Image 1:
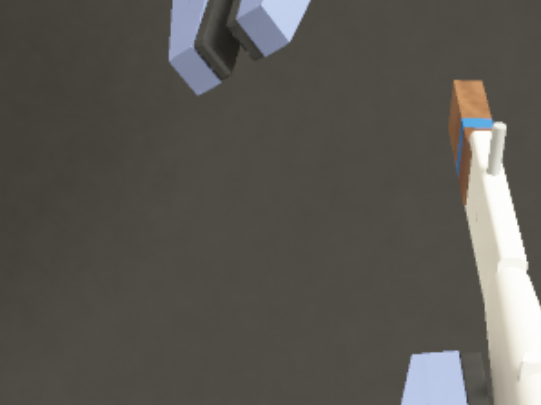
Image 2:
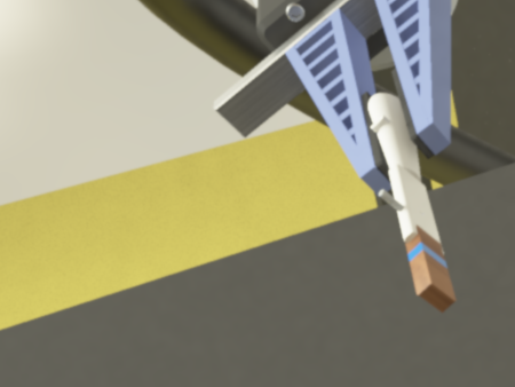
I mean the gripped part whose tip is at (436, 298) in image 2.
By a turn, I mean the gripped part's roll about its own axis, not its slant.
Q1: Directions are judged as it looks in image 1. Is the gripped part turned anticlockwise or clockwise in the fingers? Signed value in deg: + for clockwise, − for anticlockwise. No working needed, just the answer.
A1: 7.1
